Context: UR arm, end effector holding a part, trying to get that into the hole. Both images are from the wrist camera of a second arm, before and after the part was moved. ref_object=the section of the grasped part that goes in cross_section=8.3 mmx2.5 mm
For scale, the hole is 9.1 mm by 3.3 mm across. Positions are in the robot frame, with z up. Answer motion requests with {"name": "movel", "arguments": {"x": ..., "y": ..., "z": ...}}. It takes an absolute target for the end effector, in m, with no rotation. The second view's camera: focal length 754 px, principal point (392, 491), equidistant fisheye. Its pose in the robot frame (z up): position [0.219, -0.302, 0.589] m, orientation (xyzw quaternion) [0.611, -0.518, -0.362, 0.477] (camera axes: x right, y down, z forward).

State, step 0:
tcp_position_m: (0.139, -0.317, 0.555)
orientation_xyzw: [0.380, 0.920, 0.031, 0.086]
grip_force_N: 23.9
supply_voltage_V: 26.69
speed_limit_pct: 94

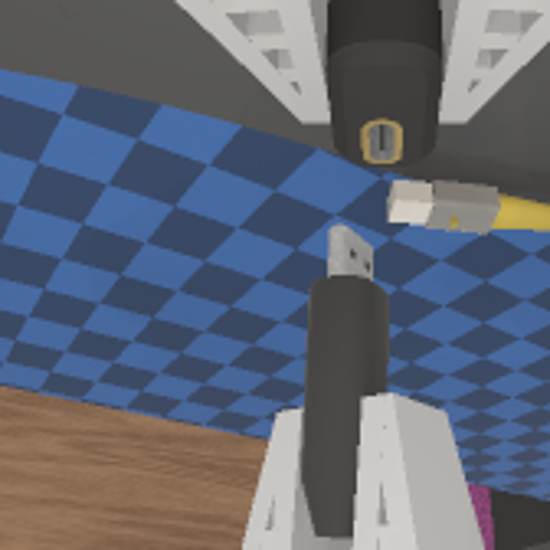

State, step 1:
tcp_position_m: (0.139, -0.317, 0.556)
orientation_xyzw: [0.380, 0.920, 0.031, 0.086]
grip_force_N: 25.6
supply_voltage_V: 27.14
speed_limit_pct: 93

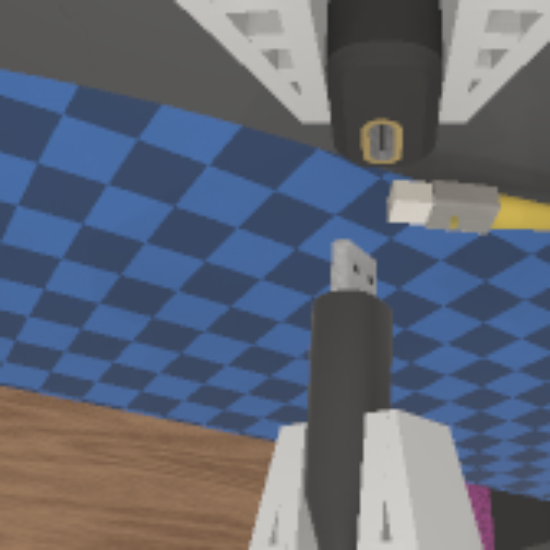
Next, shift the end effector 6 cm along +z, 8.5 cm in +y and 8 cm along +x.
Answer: {"name": "movel", "arguments": {"x": 0.219, "y": -0.232, "z": 0.616}}
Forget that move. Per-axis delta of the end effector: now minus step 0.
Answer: (0.000, 0.000, 0.001)
